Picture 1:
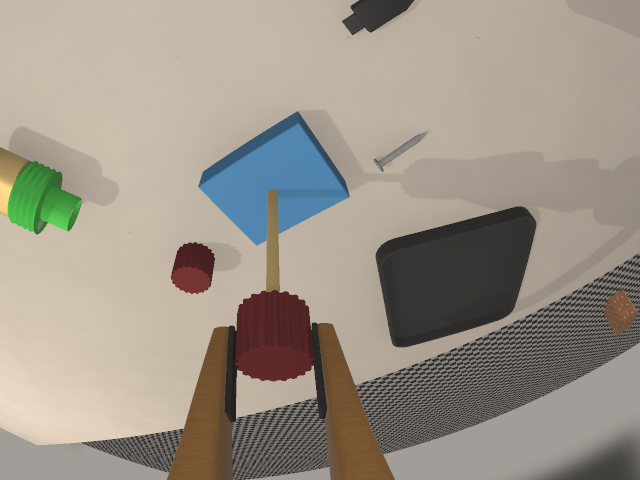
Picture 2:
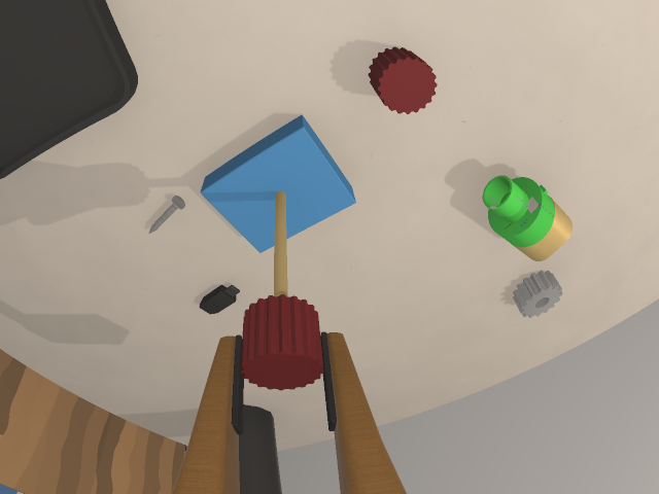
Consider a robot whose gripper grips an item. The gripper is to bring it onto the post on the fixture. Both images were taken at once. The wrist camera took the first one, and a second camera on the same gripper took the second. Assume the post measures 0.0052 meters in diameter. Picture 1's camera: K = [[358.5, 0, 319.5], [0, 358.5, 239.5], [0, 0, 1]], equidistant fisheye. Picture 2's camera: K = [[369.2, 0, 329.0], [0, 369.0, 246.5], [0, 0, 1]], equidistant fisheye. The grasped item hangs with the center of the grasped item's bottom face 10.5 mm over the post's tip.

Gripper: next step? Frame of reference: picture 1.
It's lined up and straight, so slide it straight on.
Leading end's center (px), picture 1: (273, 312)
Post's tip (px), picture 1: (273, 290)
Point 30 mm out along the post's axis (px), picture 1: (274, 360)
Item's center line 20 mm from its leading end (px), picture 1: (274, 361)
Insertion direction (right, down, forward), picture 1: [-0.10, -0.67, 0.73]
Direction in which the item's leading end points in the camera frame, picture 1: [-0.10, -0.67, 0.73]
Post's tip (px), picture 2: (280, 295)
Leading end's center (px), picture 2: (281, 318)
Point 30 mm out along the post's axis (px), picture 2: (282, 368)
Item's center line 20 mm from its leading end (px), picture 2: (282, 369)
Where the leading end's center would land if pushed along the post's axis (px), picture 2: (280, 295)
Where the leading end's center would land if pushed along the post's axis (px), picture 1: (273, 290)
